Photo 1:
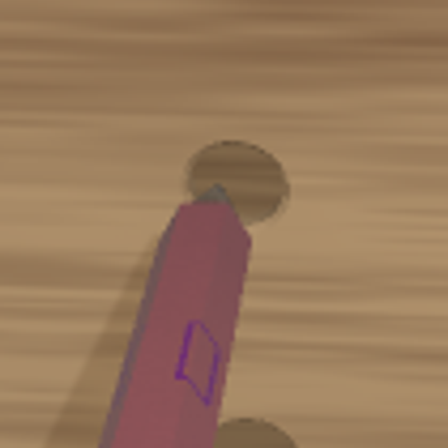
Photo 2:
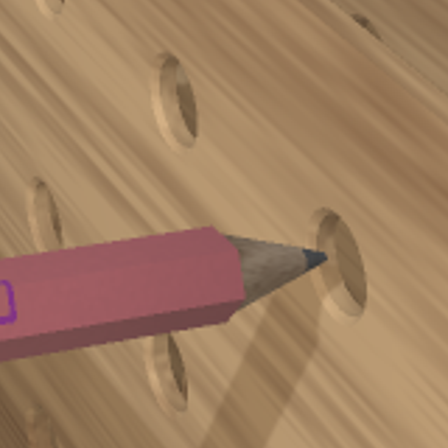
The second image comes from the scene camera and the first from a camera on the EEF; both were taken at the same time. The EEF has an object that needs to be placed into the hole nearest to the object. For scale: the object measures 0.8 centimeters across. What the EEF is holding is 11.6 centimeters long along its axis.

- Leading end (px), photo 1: [218, 188]
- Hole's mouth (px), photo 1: [235, 189]
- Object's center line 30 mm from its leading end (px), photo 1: [177, 357]
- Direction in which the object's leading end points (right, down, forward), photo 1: [-0.01, -0.27, 0.96]
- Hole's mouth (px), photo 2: [335, 266]
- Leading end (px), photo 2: [324, 256]
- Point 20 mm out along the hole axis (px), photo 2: [116, 316]
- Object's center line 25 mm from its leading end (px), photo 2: [61, 300]
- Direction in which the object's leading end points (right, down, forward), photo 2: [0.93, -0.10, 0.36]
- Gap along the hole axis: 0.2 mm
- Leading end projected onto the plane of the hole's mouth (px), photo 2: [326, 256]
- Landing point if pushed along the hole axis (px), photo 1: [218, 187]

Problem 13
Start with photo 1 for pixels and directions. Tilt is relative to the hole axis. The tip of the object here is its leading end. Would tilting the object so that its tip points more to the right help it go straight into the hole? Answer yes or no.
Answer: yes

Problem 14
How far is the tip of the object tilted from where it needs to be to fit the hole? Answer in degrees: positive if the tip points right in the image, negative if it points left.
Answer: -2°

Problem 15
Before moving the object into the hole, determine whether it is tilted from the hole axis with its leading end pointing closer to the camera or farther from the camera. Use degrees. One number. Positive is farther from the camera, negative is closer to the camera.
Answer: +7

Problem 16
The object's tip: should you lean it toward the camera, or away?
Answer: toward
